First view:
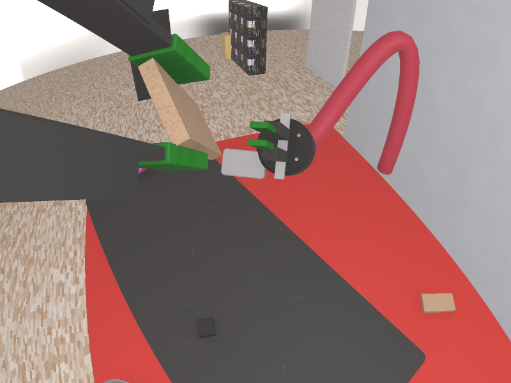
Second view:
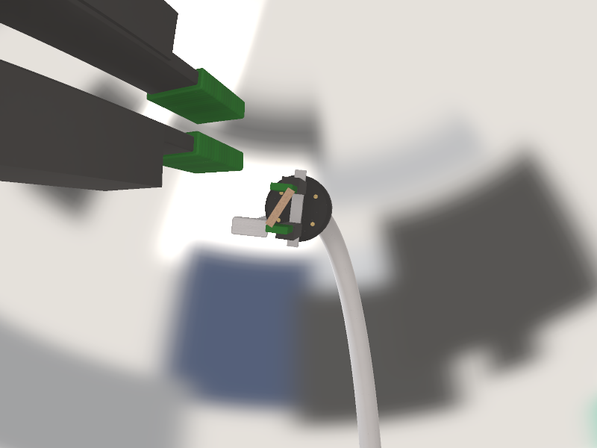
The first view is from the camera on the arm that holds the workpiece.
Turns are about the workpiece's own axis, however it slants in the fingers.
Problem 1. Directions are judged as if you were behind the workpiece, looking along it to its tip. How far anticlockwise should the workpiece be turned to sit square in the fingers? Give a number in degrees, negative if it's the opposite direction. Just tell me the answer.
-26.5
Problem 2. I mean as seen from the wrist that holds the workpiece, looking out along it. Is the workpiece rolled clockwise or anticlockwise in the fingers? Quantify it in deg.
26.5 deg anticlockwise
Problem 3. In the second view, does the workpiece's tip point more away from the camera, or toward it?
toward
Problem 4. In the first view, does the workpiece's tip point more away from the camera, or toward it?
away
